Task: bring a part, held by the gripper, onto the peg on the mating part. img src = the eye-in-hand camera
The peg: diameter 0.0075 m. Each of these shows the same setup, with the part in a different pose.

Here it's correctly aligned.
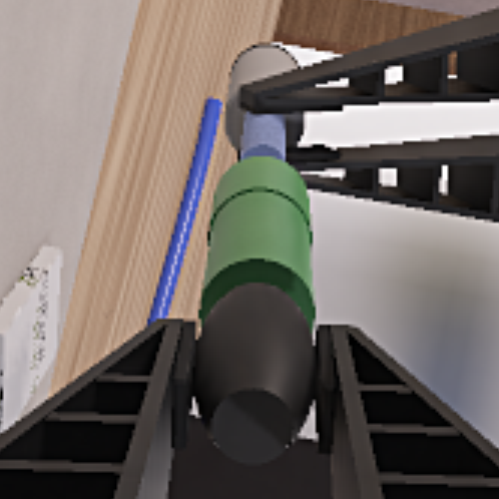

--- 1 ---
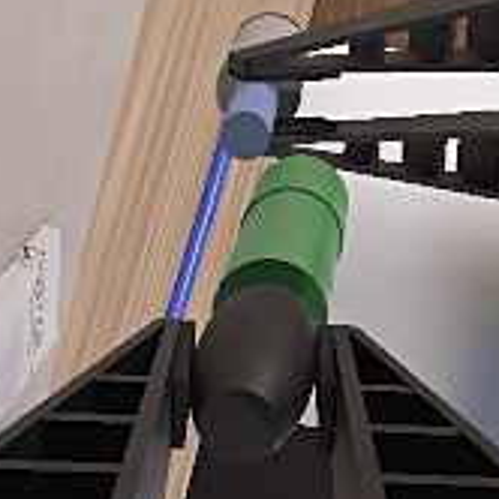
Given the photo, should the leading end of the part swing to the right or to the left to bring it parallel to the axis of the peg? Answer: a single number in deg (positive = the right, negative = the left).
-3

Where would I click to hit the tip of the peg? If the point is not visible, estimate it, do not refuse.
[245, 136]

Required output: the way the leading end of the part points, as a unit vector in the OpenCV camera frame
[0.08, -0.34, 0.94]

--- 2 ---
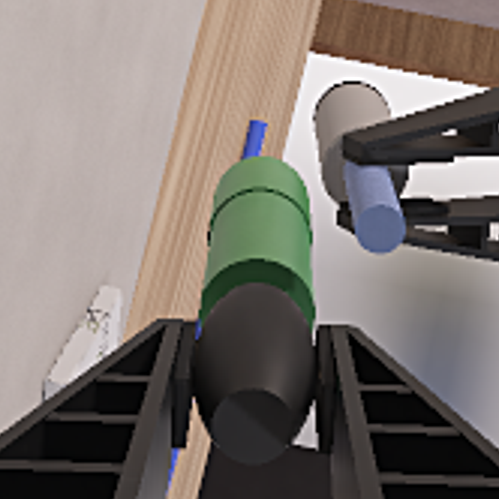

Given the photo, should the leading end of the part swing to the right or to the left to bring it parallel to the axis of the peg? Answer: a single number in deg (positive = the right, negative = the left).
0

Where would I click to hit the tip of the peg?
[380, 229]

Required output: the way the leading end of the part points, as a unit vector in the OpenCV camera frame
[-0.01, -0.34, 0.94]

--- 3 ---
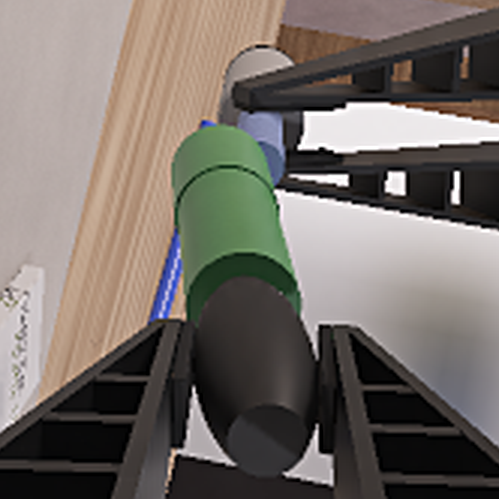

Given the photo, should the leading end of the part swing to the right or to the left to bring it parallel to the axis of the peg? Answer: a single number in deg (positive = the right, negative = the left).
5

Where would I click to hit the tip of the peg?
[258, 166]

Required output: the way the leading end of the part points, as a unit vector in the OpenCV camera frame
[-0.09, -0.41, 0.91]

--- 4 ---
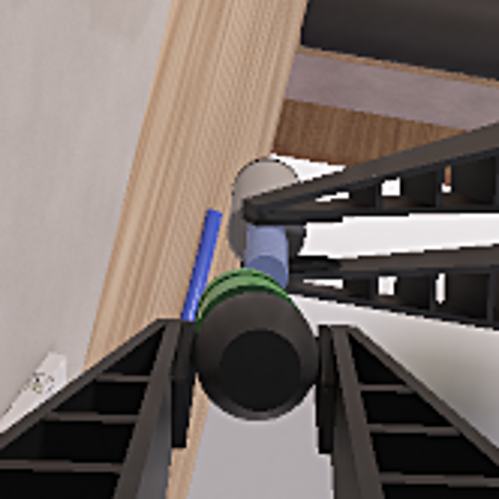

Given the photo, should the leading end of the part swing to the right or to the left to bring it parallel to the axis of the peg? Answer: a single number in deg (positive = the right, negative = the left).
2

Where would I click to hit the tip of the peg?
[265, 277]

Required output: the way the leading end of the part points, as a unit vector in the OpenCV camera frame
[-0.05, -0.09, 1.00]

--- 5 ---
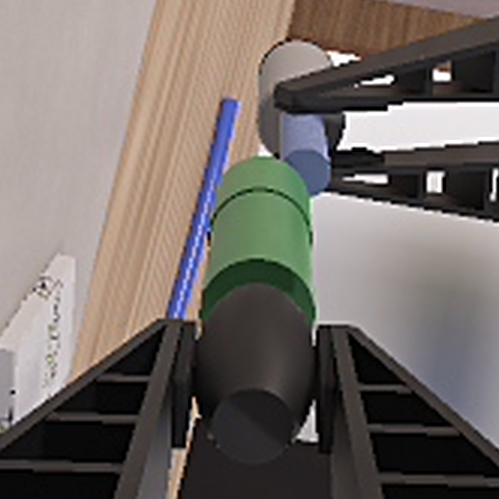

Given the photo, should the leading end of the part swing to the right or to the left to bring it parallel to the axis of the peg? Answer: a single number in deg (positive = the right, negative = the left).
0

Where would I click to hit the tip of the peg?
[305, 173]

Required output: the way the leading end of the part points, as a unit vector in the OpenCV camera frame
[-0.01, -0.34, 0.94]

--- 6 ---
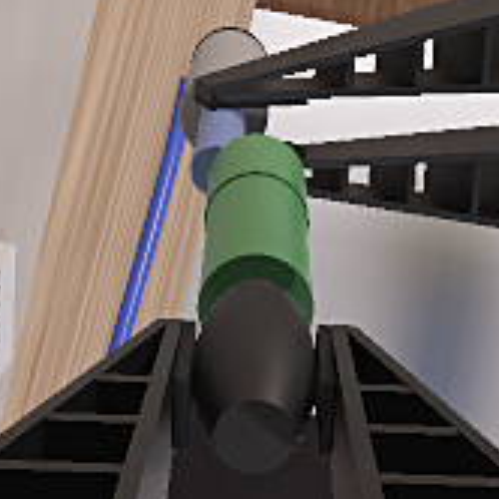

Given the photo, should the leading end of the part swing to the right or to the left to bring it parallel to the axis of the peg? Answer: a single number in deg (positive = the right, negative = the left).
0

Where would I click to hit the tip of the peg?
[215, 171]

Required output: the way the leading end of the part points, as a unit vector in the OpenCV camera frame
[-0.01, -0.39, 0.92]

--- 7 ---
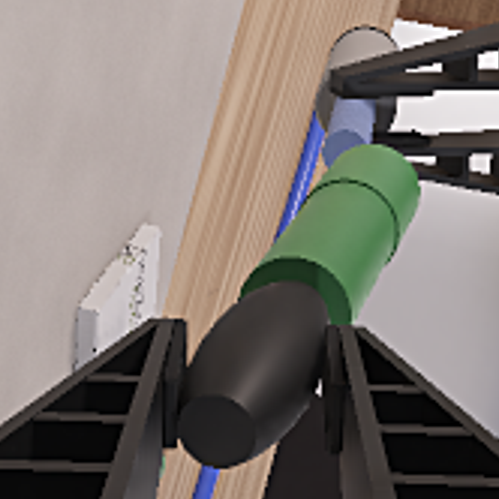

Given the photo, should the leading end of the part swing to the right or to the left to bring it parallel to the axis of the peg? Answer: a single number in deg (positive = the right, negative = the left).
-8

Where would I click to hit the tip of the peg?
[345, 152]

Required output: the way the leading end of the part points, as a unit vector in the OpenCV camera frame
[0.22, -0.36, 0.90]
